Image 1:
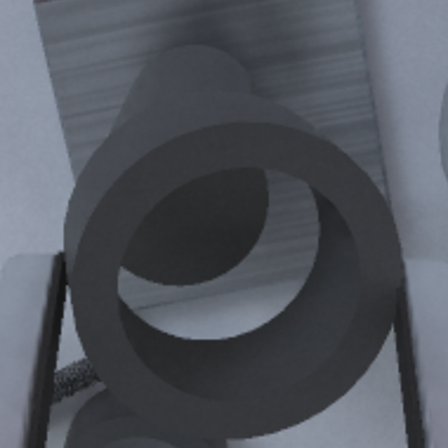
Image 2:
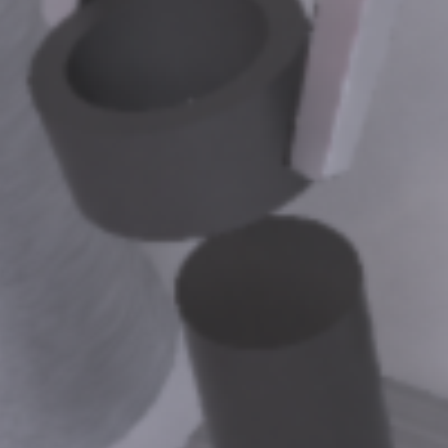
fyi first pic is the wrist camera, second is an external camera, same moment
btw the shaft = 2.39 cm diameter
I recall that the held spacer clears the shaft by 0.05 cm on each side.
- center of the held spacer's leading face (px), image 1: (213, 238)
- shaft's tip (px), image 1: (177, 200)
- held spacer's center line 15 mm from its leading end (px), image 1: (237, 282)
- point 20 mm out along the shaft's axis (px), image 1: (169, 247)
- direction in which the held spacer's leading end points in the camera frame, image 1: [-0.25, -0.37, 0.90]
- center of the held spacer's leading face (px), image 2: (207, 155)
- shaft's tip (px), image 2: (268, 281)
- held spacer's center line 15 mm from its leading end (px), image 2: (171, 59)
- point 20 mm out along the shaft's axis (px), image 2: (245, 171)
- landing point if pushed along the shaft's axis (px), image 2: (232, 270)
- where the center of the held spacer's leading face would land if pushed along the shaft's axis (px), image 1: (215, 190)
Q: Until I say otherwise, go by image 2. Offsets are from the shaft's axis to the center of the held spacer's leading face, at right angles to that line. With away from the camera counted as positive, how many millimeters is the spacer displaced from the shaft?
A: 3 mm
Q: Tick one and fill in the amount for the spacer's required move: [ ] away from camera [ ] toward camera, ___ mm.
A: Toward camera, 3 mm
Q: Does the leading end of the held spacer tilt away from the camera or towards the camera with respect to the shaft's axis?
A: towards
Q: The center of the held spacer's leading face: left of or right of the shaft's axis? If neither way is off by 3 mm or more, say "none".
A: left
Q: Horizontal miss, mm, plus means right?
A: -4 mm
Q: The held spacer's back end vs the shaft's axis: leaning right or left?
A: left
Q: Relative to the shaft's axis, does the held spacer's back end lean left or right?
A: left
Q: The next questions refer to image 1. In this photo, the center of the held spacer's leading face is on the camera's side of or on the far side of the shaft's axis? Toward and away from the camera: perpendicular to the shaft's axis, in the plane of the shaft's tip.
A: camera's side
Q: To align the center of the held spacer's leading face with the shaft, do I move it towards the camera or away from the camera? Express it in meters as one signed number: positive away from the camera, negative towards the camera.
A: 0.002
